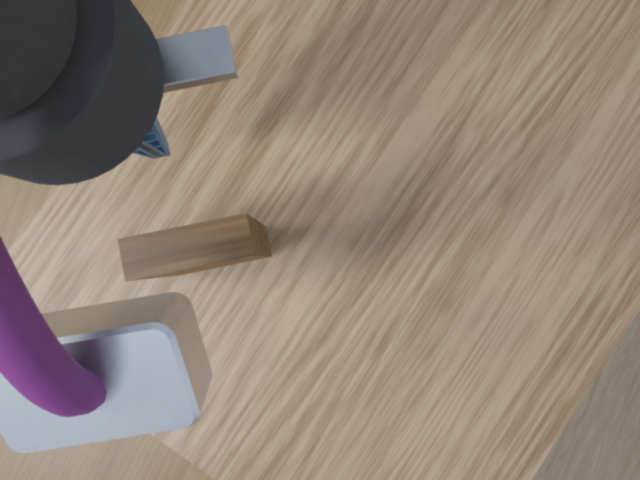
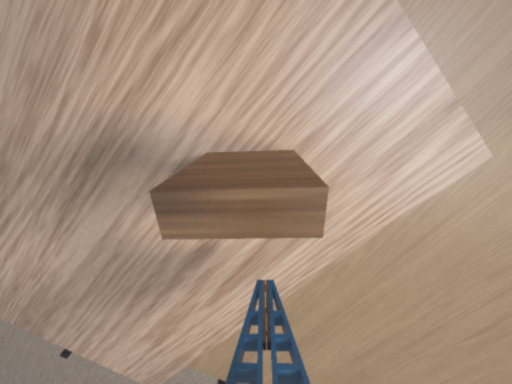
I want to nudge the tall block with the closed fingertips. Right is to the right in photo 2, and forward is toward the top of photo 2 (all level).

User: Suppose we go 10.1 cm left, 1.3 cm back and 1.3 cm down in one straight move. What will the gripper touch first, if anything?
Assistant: Nothing
